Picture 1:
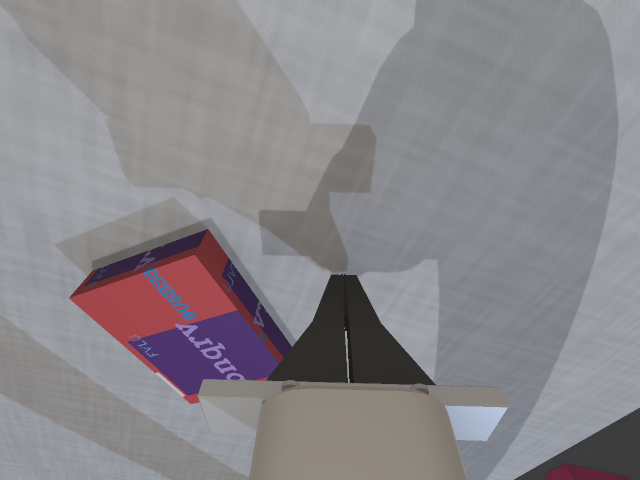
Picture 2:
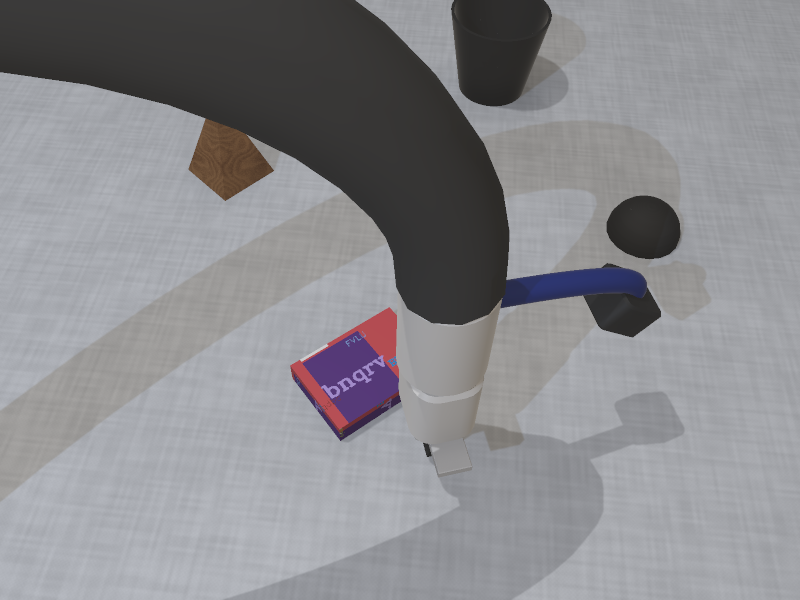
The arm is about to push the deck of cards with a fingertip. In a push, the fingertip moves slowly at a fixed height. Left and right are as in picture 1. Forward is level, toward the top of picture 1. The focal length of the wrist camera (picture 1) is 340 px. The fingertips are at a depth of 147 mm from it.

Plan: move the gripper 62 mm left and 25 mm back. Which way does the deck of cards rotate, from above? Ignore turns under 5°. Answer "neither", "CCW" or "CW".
neither

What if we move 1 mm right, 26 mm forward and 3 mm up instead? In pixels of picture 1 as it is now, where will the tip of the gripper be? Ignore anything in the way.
(349, 235)
